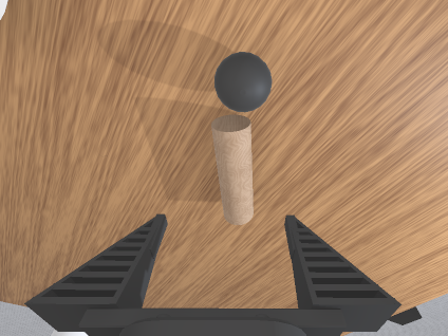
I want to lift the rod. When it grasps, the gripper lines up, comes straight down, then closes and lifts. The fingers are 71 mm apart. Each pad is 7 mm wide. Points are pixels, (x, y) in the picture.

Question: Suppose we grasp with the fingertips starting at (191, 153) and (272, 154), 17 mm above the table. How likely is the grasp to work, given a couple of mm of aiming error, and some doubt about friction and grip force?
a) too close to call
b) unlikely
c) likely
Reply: c
